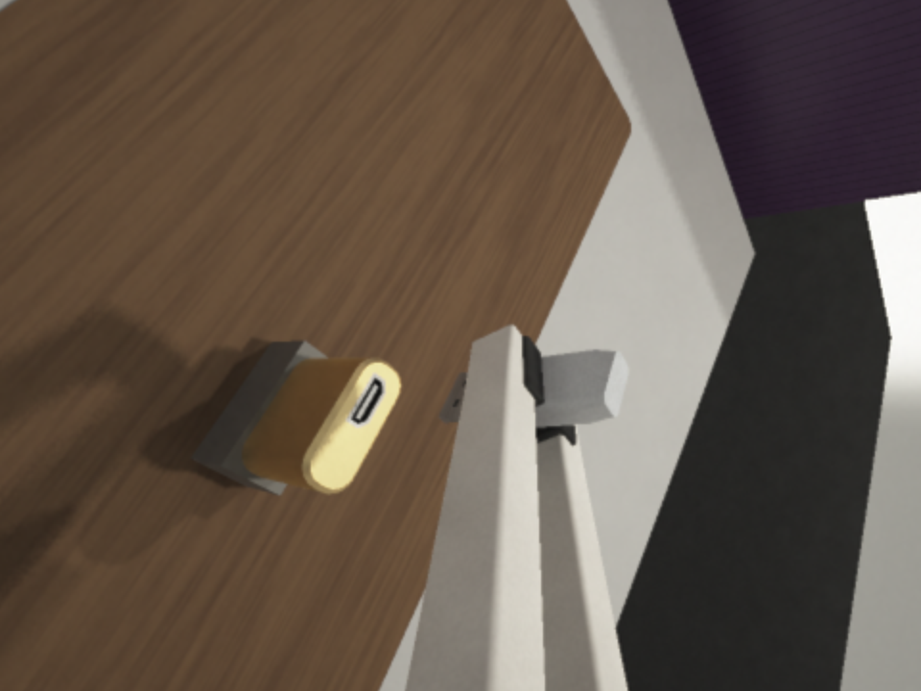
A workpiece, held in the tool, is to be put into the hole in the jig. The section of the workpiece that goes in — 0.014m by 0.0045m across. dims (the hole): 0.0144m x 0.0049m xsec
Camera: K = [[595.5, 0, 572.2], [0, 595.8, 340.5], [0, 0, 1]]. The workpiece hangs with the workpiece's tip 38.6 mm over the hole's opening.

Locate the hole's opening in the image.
(368, 401)
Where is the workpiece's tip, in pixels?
(453, 399)
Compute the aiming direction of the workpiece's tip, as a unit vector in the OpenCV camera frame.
[-0.86, 0.12, 0.50]
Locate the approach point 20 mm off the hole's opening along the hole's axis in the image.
(411, 404)
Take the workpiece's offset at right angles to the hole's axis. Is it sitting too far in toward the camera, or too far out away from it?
Too far in toward the camera
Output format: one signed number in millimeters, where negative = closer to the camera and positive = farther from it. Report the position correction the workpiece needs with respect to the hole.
2
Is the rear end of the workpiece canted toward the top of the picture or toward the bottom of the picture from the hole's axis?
up
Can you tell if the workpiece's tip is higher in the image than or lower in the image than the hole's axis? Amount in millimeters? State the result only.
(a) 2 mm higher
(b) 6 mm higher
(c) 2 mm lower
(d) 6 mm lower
a
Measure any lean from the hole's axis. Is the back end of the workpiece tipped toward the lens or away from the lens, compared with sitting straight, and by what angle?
Away from the lens, 6°
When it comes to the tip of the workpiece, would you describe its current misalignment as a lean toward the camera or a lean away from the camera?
Toward
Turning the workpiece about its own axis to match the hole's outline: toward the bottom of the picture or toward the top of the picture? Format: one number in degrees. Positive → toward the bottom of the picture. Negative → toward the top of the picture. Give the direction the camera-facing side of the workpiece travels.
6
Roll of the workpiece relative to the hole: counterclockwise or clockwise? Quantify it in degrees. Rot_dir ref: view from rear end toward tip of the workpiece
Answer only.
6° clockwise
